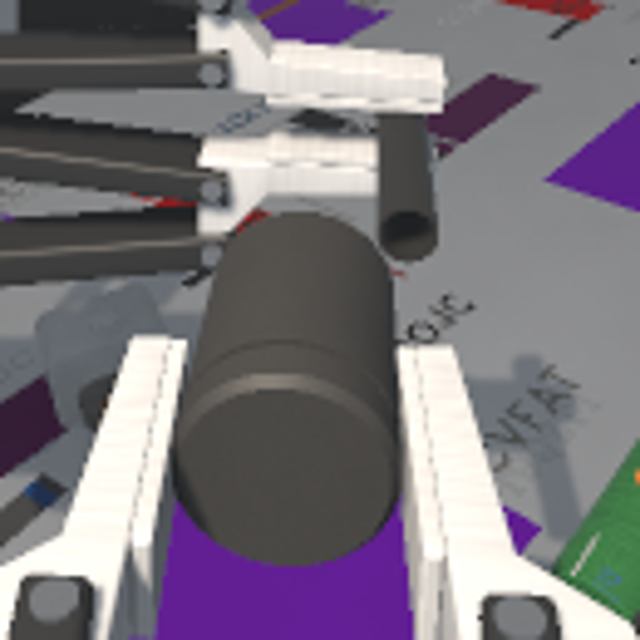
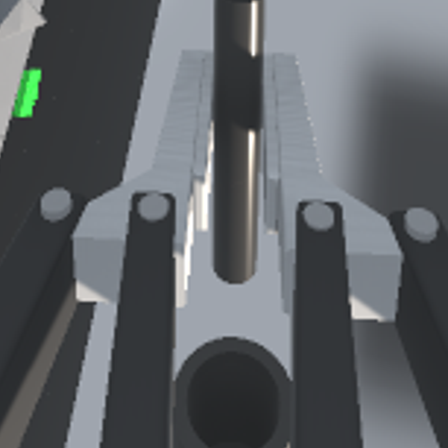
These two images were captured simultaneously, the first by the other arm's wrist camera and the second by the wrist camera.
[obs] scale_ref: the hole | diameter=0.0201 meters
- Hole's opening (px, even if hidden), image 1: (303,292)
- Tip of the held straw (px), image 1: (408,235)
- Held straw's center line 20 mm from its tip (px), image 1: (404,178)
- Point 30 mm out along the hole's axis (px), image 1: (313,197)
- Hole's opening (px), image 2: (233,400)
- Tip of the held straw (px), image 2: (234,263)
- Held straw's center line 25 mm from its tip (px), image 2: (236,175)
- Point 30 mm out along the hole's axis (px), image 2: (235,295)
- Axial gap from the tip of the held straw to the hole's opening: 19 mm
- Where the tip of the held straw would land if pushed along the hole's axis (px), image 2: (233,325)
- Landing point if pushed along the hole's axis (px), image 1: (412,301)

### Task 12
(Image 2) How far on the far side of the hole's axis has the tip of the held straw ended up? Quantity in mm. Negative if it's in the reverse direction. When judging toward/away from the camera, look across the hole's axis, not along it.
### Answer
+16

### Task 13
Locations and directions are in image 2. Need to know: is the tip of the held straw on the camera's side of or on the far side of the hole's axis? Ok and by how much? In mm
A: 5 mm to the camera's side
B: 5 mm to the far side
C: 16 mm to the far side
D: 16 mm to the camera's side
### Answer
C

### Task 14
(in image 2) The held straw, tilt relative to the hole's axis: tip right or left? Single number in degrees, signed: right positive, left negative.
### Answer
0

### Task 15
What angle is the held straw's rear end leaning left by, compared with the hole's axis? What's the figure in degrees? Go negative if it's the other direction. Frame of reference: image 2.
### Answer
0
